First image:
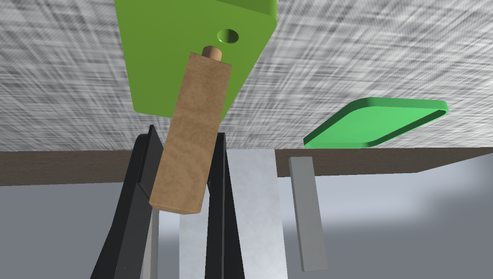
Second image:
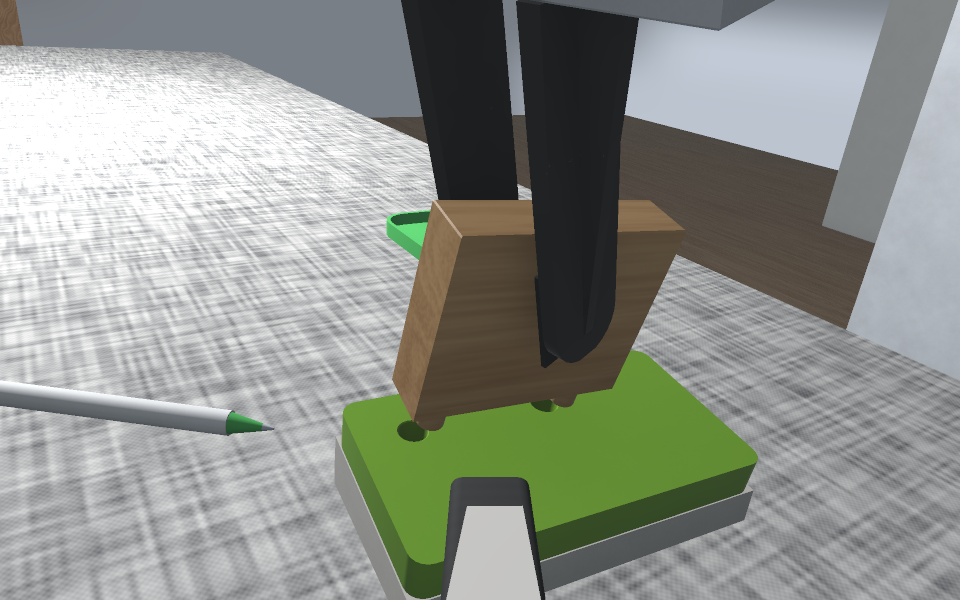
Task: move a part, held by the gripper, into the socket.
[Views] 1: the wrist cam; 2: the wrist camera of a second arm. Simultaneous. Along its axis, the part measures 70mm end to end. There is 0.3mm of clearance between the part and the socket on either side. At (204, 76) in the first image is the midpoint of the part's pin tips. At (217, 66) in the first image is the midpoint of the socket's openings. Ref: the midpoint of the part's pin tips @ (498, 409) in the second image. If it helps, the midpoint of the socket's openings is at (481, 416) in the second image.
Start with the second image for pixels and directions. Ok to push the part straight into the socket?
Not yet. Tilt the part's back end 7° to the left and 4° further from the camera, pivoting on its leading end. Shift the part 5 mm to the left and 4 mm further from the camera. Then guide it straight in.
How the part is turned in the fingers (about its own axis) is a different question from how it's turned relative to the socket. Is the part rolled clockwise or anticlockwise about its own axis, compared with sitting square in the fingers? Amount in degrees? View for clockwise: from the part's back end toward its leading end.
clockwise, 16°
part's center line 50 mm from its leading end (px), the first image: (182, 168)
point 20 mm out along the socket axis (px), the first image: (214, 99)
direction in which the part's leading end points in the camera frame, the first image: [0.17, -0.94, 0.31]
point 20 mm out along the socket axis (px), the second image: (490, 365)
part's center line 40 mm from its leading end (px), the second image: (534, 308)
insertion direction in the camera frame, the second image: [-0.13, 0.86, 0.49]
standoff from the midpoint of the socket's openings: 7 mm
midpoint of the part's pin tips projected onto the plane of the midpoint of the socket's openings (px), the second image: (495, 426)
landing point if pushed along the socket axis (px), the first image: (205, 65)
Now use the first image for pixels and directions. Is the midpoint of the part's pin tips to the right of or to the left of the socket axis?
left
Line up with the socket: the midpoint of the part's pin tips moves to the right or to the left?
right
